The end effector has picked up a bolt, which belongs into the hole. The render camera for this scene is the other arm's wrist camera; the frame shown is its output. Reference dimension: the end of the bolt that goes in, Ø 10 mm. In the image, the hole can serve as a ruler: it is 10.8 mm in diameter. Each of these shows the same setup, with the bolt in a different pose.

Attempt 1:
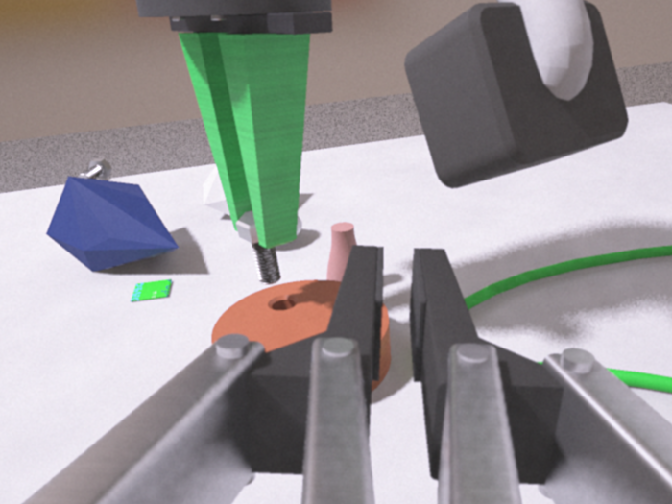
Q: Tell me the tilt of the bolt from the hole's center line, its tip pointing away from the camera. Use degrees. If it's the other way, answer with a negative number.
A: +3.8
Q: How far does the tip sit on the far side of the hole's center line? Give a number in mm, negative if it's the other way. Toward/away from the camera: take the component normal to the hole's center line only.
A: +1.4
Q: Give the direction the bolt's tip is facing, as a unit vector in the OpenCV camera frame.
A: [0.08, 0.84, 0.54]

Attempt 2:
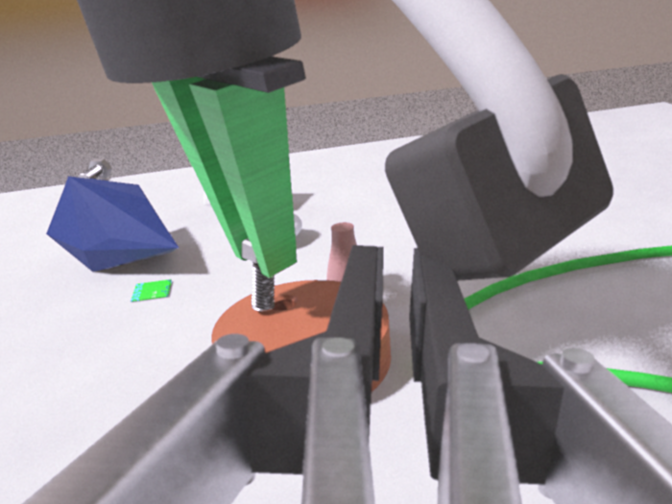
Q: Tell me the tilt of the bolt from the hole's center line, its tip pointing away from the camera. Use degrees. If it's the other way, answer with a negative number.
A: -6.1
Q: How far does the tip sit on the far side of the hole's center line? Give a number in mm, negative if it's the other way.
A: -4.5
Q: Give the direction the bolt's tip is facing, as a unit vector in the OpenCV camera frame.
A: [-0.08, 0.93, 0.35]

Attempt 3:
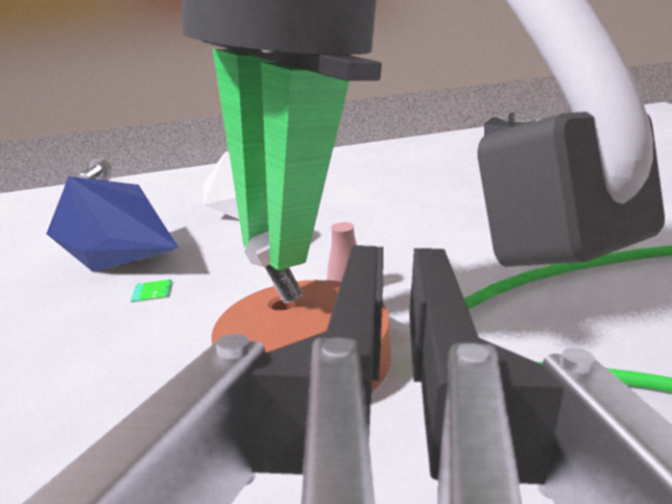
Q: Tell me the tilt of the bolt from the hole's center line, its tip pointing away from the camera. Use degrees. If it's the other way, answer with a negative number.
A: +2.7
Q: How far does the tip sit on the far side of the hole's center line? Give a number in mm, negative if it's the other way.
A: -1.3
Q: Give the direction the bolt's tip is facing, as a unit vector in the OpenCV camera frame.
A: [0.33, 0.77, 0.54]

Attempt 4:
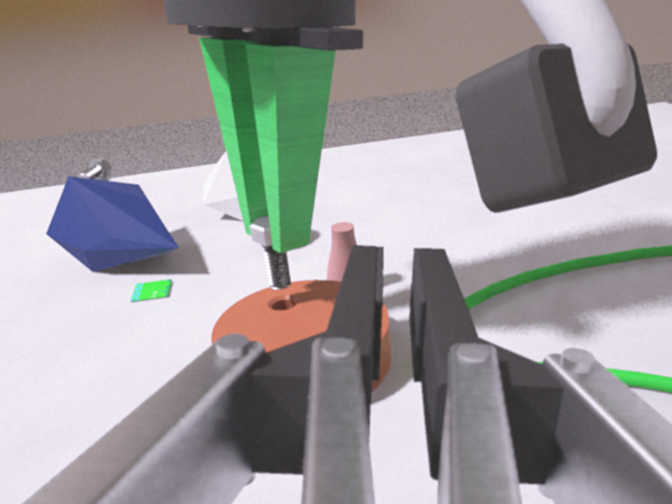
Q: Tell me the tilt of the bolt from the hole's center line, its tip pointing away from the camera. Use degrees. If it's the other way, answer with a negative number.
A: 0.0
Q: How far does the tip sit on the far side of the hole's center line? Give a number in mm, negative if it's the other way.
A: +1.6
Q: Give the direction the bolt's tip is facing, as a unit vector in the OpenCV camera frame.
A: [0.05, 0.88, 0.48]
